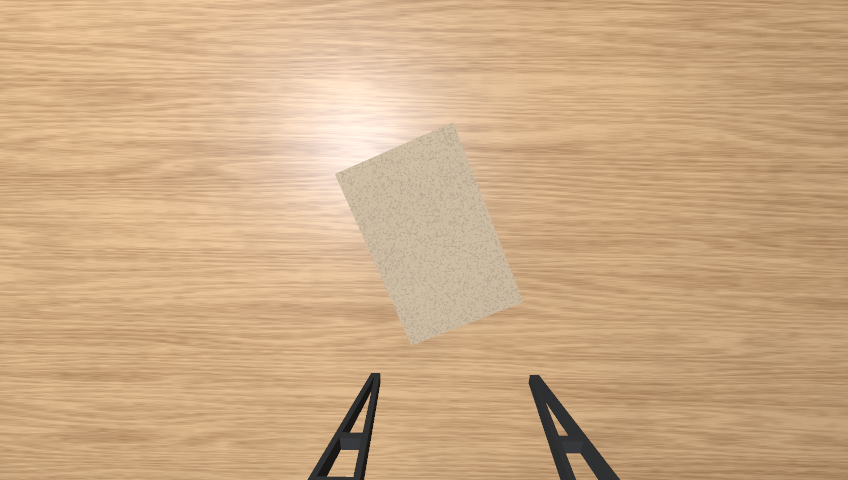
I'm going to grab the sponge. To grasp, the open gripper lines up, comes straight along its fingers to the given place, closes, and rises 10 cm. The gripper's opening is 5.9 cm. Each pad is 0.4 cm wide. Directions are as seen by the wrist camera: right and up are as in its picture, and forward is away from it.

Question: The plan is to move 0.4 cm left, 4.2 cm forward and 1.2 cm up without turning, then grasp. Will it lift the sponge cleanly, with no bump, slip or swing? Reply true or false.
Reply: false

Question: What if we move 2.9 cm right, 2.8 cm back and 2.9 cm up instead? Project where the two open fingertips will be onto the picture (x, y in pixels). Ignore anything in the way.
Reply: [460, 322] and [650, 324]

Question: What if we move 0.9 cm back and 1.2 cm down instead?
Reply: [377, 420] and [536, 422]

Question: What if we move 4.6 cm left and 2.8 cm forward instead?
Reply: [293, 353] and [415, 354]

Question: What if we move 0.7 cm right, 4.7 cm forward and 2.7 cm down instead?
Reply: [404, 392] and [514, 393]

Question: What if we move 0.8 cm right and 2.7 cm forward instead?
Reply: [405, 354] and [528, 355]

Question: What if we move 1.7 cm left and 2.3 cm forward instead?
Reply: [349, 357] and [476, 358]

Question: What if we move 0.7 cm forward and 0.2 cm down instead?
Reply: [382, 375] and [523, 377]

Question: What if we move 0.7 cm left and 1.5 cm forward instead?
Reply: [369, 363] and [503, 364]
